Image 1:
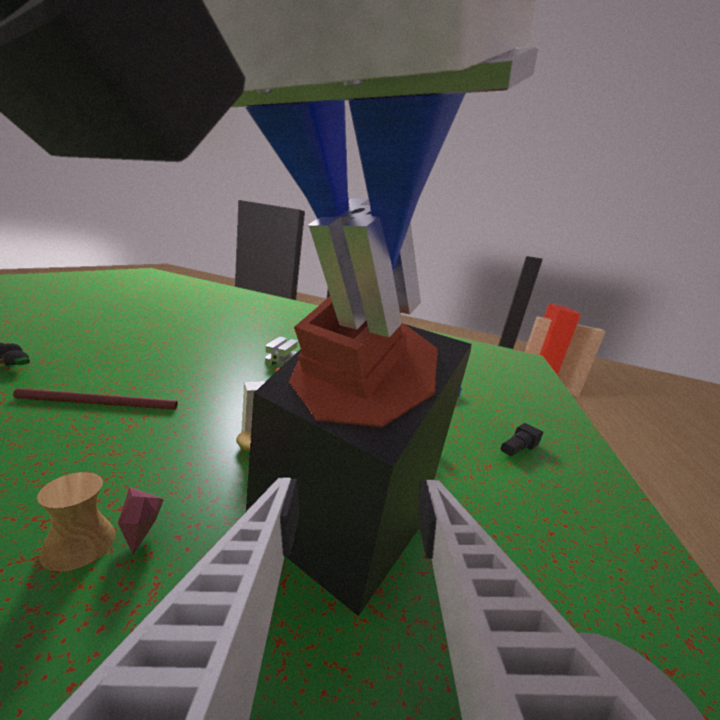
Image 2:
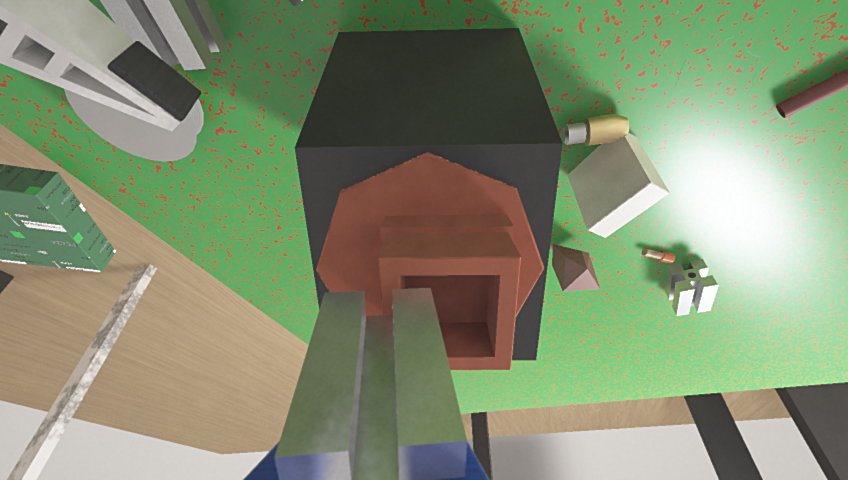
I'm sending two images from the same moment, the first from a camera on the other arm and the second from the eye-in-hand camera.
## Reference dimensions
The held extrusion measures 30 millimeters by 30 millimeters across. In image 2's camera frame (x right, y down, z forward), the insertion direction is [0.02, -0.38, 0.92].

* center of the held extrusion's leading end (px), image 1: (380, 314)
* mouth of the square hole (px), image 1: (347, 314)
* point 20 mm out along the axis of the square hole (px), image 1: (341, 282)
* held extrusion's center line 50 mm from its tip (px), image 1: (358, 213)
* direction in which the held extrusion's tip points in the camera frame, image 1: [0.22, 0.76, 0.62]
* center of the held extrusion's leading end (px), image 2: (380, 333)
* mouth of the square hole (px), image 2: (448, 318)
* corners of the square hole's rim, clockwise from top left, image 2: (398, 275), (500, 274), (494, 357), (402, 357)
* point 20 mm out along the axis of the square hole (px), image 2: (452, 361)
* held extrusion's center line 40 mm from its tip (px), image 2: (378, 453)
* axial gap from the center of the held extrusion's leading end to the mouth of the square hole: 0.61 cm
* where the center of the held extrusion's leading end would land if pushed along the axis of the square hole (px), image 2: (383, 322)
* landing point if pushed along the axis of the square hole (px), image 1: (381, 323)
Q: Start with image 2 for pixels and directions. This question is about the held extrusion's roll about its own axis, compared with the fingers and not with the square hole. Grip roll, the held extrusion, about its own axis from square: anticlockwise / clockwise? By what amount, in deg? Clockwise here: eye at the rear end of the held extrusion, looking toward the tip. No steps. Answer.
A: clockwise, 1 degree
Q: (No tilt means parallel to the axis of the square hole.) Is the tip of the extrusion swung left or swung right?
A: It's swung left.
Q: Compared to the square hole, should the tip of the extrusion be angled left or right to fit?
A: Right.
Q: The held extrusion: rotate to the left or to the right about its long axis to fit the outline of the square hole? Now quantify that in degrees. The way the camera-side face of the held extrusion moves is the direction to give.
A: left, 1 degree
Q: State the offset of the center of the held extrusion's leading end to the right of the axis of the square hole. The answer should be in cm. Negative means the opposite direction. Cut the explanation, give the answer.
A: -2.06
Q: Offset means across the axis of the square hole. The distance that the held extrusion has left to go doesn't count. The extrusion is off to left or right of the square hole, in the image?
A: Left
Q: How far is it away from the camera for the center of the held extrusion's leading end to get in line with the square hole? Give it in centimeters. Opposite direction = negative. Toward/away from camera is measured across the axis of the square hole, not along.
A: -0.32
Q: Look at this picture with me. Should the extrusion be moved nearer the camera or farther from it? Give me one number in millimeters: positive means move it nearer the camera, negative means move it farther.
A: +3.2 mm
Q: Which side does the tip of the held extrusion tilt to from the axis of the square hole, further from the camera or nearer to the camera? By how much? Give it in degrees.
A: further, 1 degree
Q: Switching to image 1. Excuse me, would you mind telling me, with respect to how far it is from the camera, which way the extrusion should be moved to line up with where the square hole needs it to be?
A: Farther from the camera
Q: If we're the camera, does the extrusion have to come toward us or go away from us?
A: away from us
